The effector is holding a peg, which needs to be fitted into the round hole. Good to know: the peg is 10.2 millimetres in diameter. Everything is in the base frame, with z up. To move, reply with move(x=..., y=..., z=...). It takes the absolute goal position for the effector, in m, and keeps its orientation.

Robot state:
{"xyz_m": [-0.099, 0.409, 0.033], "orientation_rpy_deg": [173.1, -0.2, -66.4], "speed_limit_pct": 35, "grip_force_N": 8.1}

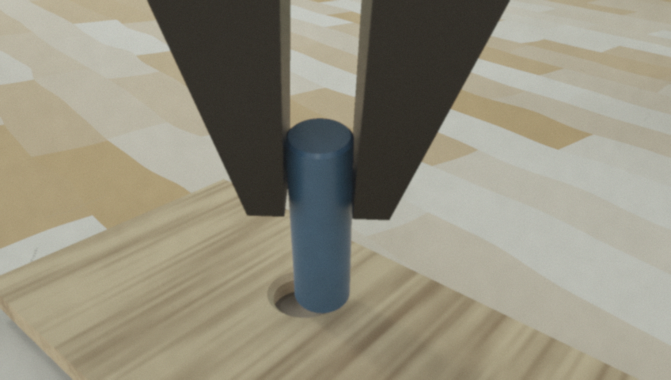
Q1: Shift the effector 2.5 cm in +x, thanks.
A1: move(x=-0.074, y=0.409, z=0.033)
